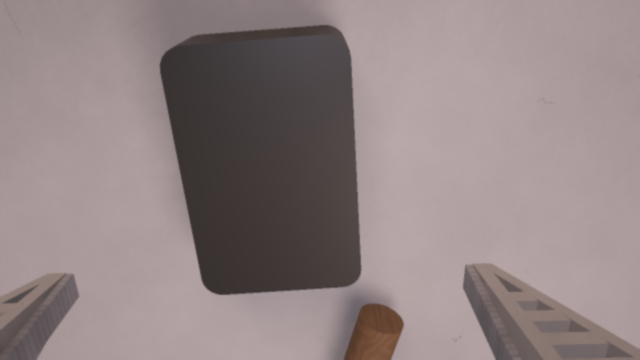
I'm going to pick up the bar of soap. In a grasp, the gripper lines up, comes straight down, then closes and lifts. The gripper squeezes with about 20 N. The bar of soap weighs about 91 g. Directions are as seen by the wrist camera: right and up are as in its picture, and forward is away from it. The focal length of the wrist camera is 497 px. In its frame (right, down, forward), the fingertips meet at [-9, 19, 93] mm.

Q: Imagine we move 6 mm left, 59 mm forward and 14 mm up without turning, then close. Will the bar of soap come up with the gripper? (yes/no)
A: no
